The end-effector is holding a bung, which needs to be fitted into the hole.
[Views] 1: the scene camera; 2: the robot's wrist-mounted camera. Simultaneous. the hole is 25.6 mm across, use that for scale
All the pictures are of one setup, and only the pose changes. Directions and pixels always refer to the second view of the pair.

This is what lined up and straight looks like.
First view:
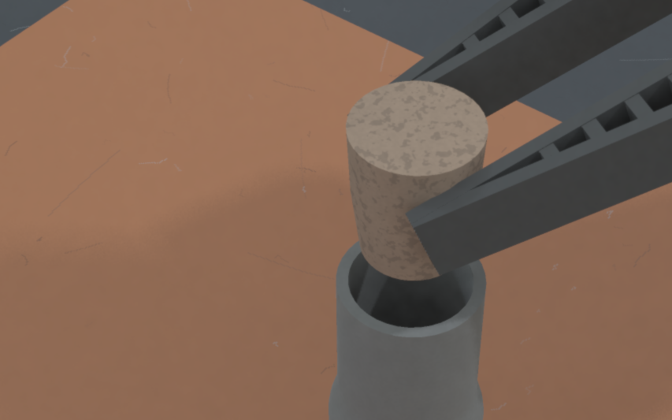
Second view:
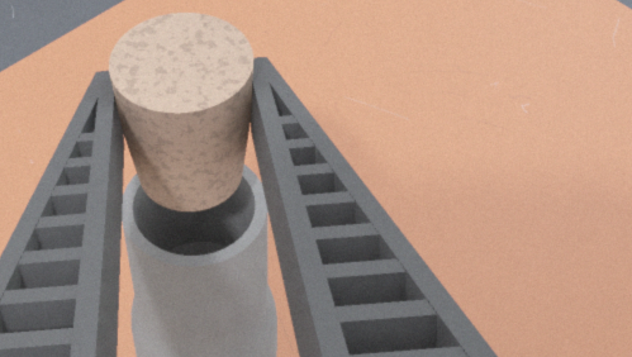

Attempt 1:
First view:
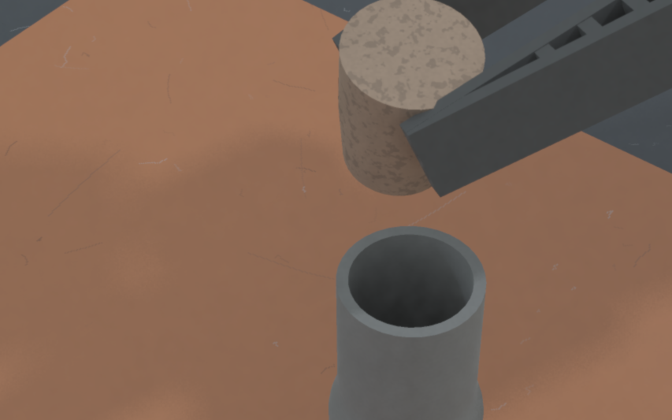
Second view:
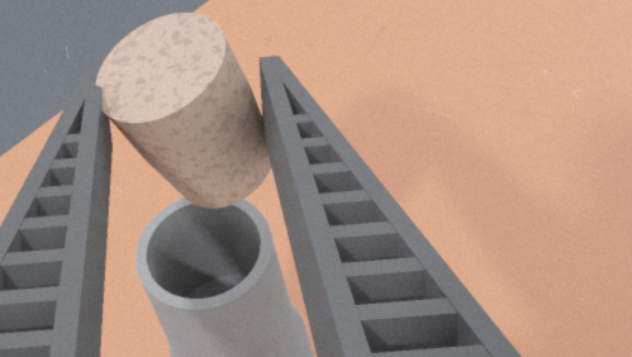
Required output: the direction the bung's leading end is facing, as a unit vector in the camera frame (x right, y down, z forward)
[0.44, 0.65, 0.62]

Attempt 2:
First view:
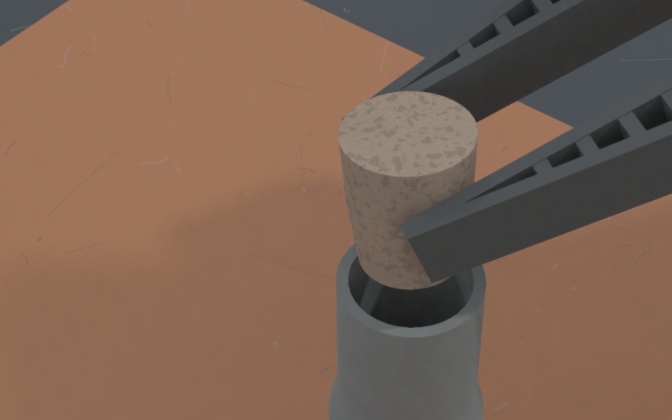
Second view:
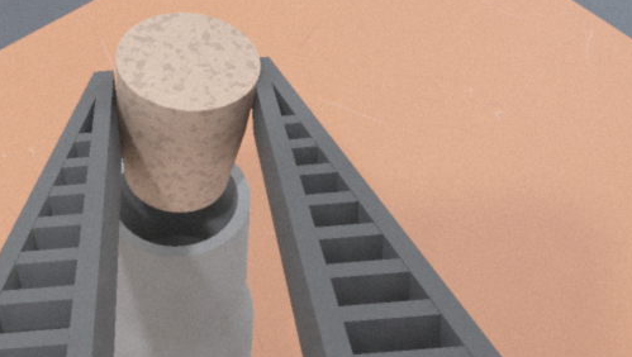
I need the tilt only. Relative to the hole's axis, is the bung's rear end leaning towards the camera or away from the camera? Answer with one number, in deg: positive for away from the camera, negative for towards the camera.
1
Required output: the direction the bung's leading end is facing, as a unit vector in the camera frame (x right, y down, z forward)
[-0.05, 0.74, 0.67]

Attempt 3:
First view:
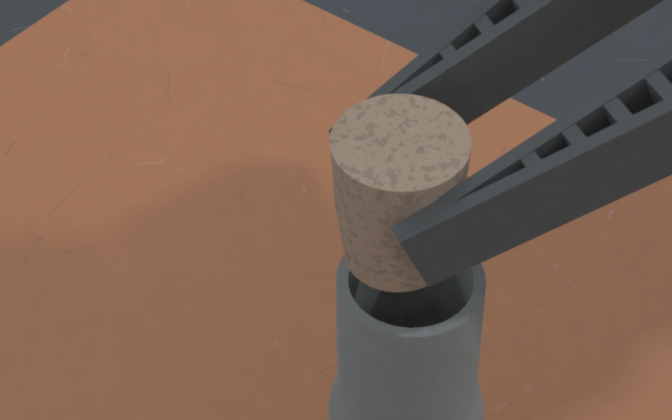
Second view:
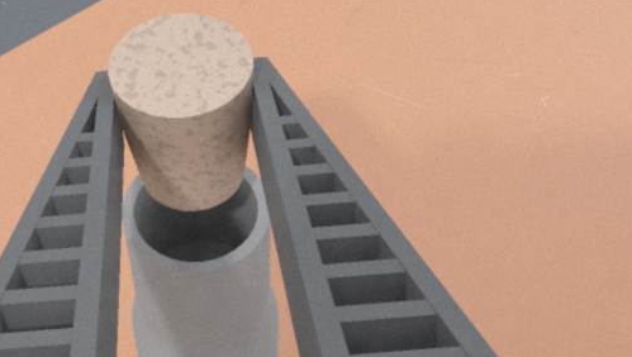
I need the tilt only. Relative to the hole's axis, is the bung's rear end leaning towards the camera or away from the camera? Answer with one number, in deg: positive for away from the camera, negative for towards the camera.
0
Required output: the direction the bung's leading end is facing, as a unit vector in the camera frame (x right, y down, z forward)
[0.11, 0.70, 0.71]

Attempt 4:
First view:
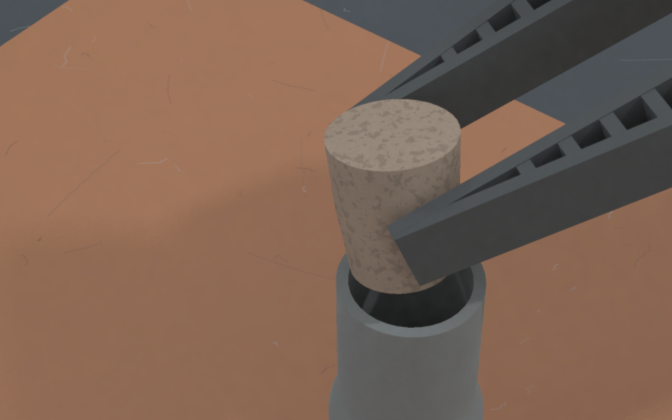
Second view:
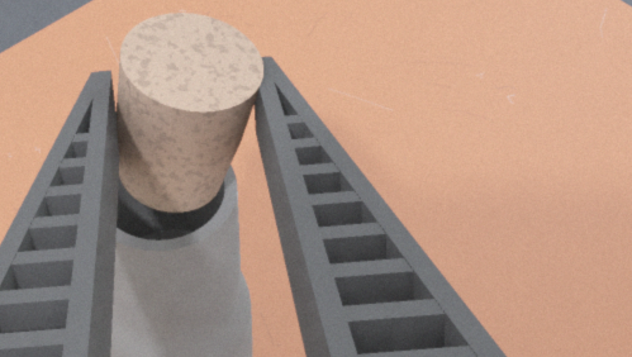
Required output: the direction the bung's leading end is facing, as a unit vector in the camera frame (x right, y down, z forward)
[-0.11, 0.73, 0.67]
